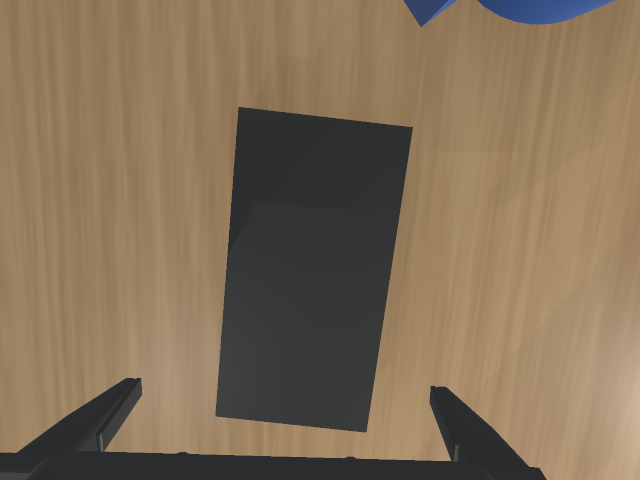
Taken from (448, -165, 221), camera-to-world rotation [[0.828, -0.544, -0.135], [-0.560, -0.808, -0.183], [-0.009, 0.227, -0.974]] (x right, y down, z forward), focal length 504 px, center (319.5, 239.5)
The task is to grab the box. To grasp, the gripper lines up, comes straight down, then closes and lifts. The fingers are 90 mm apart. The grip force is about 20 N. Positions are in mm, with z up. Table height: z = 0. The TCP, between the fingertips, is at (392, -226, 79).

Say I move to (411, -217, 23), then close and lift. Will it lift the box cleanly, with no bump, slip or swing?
Yes
